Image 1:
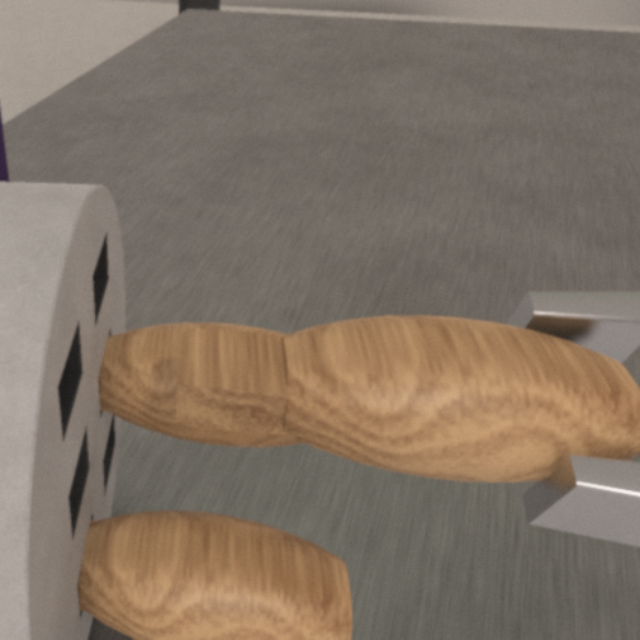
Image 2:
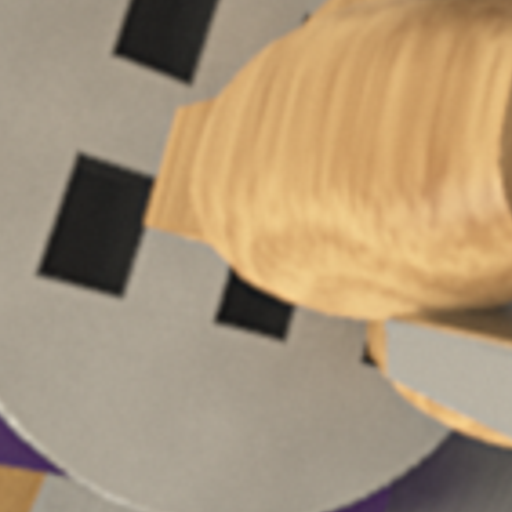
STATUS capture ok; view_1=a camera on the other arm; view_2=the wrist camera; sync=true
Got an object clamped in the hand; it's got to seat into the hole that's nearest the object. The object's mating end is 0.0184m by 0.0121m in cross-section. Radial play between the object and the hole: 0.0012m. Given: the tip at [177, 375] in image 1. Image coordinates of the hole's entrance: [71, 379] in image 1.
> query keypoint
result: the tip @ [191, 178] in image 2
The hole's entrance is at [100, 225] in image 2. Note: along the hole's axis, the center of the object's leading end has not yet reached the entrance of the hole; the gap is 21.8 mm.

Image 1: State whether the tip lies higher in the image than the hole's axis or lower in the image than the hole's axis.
higher
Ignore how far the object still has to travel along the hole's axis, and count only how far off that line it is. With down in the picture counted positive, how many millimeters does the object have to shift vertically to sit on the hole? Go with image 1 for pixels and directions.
3 mm
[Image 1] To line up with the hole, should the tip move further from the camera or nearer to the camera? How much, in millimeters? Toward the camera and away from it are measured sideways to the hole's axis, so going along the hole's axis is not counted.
11 mm nearer
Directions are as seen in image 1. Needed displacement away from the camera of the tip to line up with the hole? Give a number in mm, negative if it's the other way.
-11
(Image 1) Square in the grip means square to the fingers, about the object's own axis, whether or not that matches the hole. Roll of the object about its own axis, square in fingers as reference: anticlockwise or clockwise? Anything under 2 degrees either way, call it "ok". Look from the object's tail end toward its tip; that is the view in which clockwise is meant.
clockwise
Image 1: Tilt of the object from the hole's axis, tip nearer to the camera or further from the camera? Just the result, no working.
nearer
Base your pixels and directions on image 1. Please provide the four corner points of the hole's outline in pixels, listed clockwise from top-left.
[78, 322], [82, 372], [63, 439], [58, 387]
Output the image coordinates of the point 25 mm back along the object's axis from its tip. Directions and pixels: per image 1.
[295, 384]
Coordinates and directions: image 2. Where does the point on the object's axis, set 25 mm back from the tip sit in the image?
[262, 170]
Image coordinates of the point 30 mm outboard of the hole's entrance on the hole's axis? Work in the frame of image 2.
[160, 232]
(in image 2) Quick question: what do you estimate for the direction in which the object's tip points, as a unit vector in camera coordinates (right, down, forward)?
[-0.56, 0.06, 0.83]
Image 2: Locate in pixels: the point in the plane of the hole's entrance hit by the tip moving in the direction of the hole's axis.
[145, 179]
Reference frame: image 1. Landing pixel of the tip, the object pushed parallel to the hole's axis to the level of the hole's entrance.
[81, 366]
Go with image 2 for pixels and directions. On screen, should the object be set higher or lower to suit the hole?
lower
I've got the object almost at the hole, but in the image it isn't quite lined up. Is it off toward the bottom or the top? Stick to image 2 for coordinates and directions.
top
